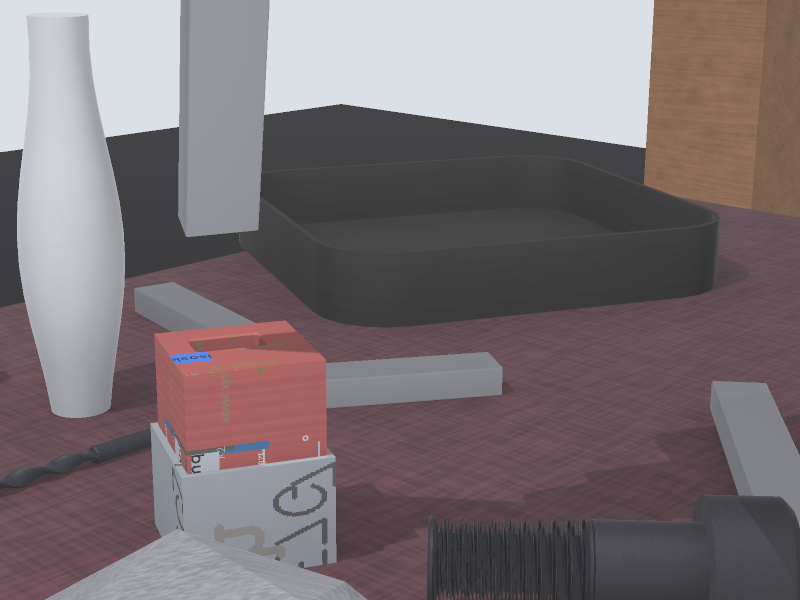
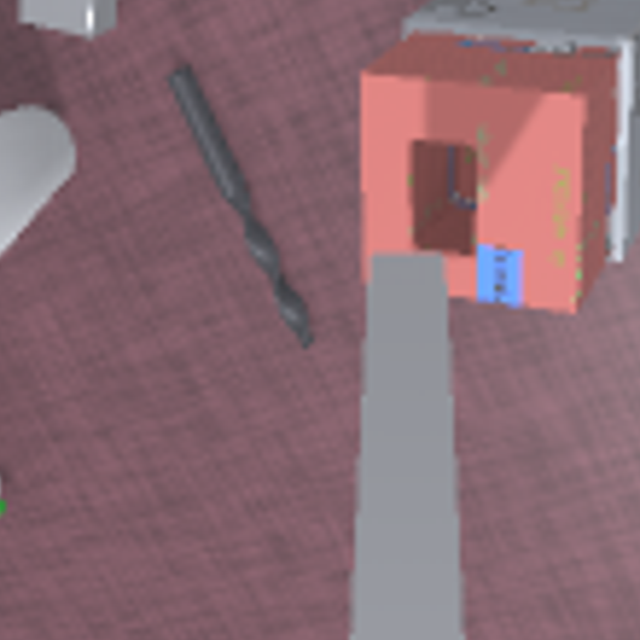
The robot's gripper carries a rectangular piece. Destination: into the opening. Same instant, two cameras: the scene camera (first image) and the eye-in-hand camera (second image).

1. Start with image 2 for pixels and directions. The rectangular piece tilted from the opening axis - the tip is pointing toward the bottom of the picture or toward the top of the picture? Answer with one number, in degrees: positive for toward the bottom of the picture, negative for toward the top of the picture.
-1

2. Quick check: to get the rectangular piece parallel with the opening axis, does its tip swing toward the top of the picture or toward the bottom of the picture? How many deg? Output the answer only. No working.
down, 1°

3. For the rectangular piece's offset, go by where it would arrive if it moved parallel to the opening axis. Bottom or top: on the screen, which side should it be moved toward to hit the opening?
top
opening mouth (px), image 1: [227, 342]
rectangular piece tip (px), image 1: [218, 222]
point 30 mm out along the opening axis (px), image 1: [224, 218]
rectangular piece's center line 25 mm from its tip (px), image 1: [221, 125]
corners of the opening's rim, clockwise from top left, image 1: [188, 339], [257, 332], [268, 344], [197, 351]
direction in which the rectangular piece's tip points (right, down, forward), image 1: [-0.10, 0.81, 0.58]
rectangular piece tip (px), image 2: [407, 313]
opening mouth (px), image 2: [442, 199]
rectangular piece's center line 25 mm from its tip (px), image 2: [407, 419]
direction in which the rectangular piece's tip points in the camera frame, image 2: [0.00, -0.39, 0.92]
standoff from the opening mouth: 0.0305 m
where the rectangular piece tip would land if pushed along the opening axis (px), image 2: [480, 222]
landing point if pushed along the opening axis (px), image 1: [222, 350]

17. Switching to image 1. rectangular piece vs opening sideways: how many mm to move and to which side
1.4 mm, right

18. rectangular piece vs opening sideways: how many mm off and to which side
1.4 mm, left
